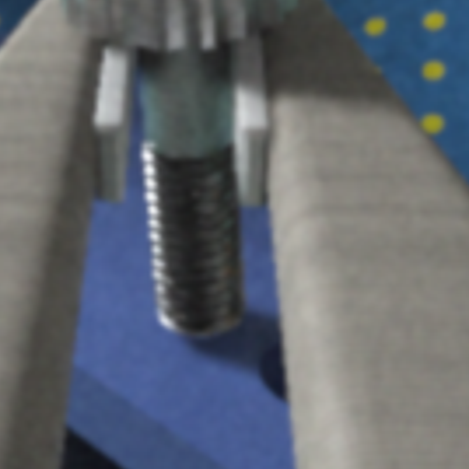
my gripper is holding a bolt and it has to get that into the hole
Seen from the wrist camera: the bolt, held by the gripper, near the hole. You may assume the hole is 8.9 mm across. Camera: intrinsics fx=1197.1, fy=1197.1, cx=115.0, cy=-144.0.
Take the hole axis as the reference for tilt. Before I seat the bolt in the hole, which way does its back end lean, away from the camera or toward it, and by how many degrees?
Toward the camera, by 3 degrees.

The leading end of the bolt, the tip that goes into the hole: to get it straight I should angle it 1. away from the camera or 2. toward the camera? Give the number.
2

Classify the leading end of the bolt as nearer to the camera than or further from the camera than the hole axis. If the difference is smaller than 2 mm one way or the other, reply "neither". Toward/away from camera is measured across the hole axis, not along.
Further

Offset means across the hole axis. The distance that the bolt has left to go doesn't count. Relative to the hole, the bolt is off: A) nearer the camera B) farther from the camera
B

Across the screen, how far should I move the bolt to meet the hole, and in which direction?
9.5 mm to the right

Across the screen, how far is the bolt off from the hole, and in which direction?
9.5 mm to the left
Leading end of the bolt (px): (201, 309)
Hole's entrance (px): (311, 372)
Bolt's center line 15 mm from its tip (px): (191, 160)
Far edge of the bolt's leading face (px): (204, 281)
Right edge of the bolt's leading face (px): (245, 310)
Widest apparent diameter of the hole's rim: 109 px
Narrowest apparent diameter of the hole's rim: 71 px
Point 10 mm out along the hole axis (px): (317, 267)
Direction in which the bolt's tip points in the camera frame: [0.08, 0.95, 0.30]
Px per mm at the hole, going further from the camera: 8.1
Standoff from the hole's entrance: 0.14 cm
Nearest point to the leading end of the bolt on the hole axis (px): (312, 358)
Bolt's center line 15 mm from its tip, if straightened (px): (205, 156)
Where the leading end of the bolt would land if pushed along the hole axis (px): (201, 323)
